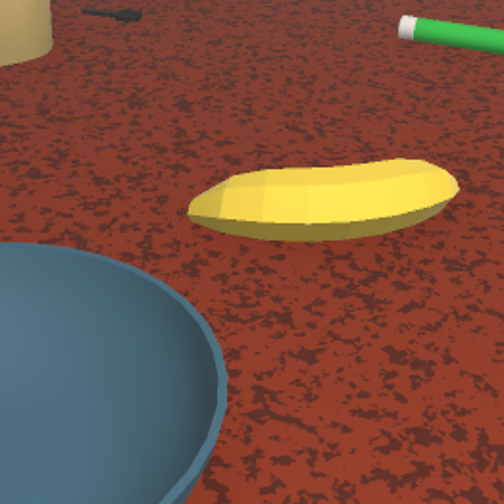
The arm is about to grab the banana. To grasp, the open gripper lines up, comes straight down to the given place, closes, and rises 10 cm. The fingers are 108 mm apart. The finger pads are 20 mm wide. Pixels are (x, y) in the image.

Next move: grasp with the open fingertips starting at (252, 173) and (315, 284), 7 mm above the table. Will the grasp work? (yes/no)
yes
